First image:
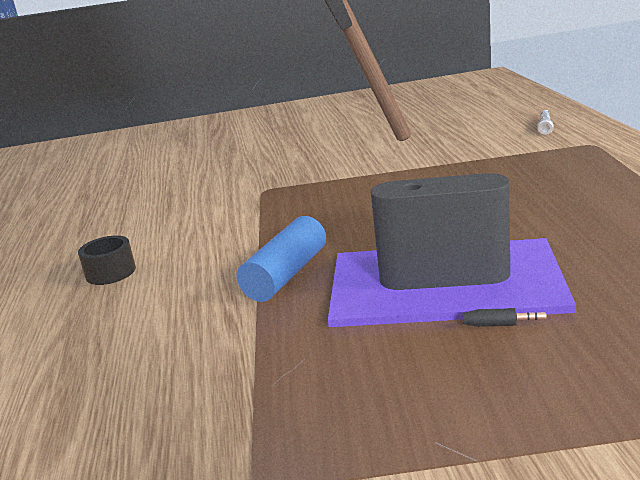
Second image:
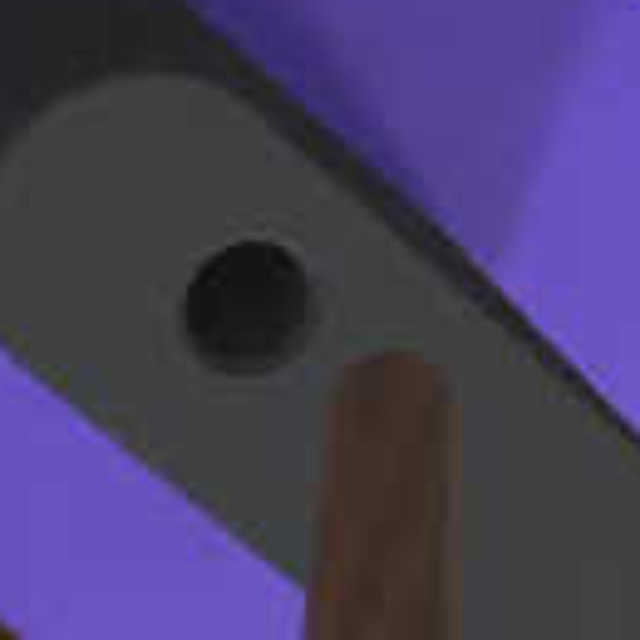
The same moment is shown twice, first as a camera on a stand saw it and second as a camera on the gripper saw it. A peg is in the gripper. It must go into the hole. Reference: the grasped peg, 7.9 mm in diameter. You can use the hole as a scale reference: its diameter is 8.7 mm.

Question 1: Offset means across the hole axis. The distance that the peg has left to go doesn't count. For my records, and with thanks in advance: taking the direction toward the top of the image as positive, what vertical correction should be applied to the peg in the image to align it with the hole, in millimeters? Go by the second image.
-3 mm
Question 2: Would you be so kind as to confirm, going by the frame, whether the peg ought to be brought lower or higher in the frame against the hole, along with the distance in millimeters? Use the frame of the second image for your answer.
Lower, 3 mm
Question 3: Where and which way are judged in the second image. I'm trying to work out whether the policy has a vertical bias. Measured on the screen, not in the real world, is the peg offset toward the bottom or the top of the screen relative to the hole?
Top
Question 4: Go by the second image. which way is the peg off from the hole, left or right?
right
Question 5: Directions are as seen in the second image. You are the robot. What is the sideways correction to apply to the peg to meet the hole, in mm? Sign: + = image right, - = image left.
-1 mm
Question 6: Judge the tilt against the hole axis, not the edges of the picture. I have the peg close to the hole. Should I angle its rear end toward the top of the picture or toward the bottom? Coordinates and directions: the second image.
Bottom
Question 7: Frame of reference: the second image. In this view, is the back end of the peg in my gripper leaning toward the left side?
Yes
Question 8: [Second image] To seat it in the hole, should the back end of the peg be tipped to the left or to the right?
right
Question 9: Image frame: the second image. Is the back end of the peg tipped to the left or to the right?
left
